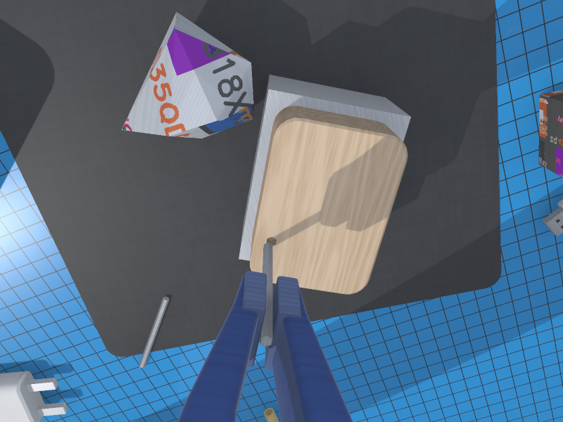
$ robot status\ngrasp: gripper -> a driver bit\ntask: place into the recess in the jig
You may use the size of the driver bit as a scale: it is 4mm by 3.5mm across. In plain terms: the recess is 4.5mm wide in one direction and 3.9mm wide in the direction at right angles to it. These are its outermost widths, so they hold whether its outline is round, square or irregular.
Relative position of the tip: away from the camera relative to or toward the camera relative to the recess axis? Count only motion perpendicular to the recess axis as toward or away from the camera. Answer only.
Away
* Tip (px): [268, 246]
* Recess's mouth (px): [271, 241]
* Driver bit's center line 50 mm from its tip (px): [266, 324]
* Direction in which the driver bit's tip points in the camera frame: [-0.02, -0.41, 0.91]
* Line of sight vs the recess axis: 28 degrees
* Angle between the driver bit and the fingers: 0 degrees
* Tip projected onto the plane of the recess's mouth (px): [268, 245]
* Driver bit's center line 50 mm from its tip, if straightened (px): [266, 324]
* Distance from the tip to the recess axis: 0.21 cm
